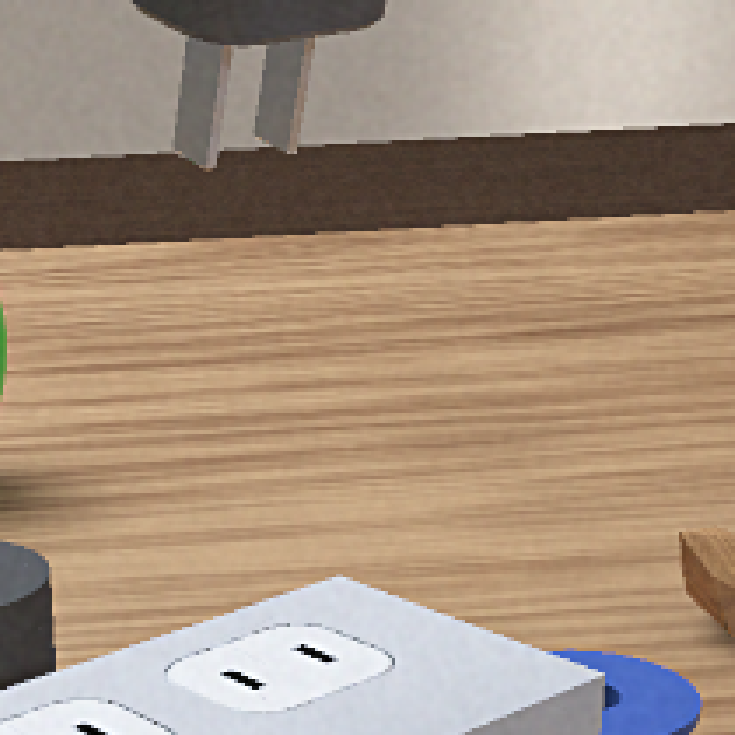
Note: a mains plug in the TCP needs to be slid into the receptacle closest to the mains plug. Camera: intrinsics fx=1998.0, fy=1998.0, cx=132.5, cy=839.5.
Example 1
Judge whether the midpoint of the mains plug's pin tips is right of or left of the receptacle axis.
left
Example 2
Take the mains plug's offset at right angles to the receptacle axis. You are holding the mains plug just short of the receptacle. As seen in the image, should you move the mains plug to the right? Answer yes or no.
Yes
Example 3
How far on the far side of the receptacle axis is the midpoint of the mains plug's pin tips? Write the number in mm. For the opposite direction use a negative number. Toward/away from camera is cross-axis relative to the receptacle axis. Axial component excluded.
4
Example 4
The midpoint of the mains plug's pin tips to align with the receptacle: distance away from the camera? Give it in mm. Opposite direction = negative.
-4
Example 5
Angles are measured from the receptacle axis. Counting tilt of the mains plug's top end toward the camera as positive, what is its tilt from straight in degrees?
11°
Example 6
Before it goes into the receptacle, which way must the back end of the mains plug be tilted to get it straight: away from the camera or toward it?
The back end must be tilted 11° away from the camera.
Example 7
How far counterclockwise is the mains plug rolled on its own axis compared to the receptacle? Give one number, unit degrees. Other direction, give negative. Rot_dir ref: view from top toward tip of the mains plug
0
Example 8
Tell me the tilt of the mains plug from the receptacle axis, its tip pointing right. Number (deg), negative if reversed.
-9
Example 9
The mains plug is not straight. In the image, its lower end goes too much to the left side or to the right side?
left
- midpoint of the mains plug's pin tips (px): (234, 153)
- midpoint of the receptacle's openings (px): (279, 666)
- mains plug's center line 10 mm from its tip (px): (247, 68)
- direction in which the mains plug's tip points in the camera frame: [-0.11, 0.77, 0.63]
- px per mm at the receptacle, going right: 7.6
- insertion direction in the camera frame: [0.04, 0.88, 0.47]
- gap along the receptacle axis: 65 mm
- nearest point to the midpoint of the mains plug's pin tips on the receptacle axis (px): (279, 157)
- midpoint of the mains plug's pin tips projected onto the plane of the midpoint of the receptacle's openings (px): (240, 655)
